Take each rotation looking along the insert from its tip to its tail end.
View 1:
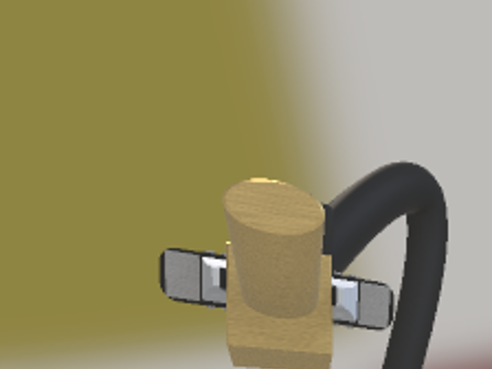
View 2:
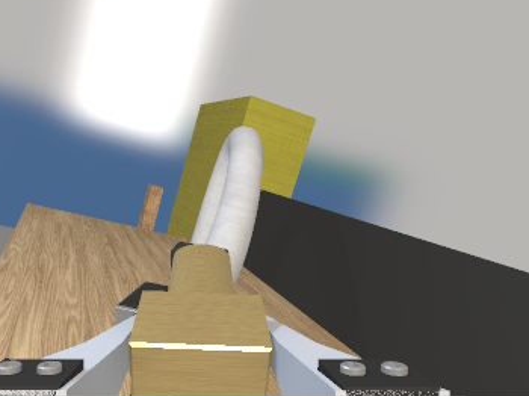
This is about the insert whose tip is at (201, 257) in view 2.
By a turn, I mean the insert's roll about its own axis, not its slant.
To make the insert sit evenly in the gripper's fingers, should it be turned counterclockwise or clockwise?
Clockwise
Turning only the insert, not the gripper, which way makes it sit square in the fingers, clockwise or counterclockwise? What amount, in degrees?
Clockwise, 2°
